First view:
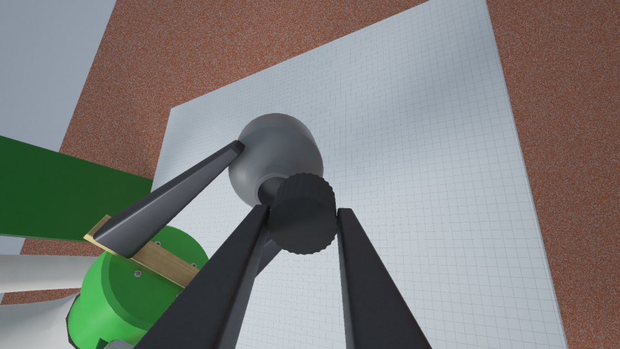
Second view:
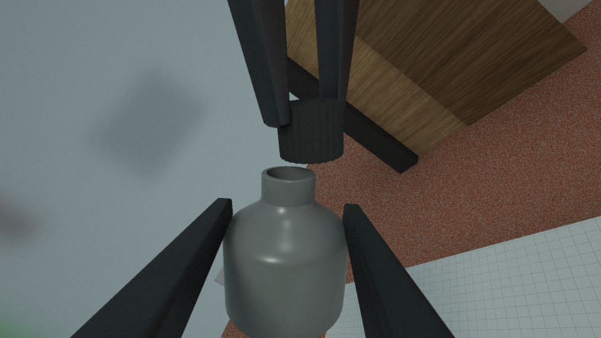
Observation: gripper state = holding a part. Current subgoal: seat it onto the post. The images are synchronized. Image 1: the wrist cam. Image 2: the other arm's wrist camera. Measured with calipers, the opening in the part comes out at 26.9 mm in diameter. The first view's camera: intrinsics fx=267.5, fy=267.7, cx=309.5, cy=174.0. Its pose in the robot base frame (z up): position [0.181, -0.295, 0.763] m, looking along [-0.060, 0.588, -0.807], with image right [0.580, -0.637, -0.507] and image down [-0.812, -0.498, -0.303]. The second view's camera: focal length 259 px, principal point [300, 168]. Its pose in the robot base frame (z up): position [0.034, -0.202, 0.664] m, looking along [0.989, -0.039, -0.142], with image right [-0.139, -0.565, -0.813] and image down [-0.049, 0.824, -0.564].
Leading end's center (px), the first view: [305, 199]
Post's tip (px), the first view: [276, 194]
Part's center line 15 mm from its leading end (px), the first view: [303, 215]
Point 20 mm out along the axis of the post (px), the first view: [277, 214]
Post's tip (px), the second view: [288, 172]
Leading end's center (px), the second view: [311, 153]
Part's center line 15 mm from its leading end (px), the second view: [310, 123]
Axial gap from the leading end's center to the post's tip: 7.4 mm
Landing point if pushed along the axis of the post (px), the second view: [310, 167]
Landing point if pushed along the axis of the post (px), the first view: [304, 192]

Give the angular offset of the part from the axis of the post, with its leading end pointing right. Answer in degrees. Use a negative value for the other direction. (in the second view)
6

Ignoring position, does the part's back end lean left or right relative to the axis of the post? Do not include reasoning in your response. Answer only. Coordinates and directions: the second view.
Left

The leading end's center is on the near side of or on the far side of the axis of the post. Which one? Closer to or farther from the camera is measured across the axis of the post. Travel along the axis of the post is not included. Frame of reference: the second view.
Far side

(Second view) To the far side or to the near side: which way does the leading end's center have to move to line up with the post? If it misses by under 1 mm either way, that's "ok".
Near side

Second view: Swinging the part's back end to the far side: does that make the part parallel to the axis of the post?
Yes

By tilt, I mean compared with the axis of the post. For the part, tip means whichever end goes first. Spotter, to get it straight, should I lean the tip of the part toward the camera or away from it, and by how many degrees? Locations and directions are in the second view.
Toward the camera, 6°
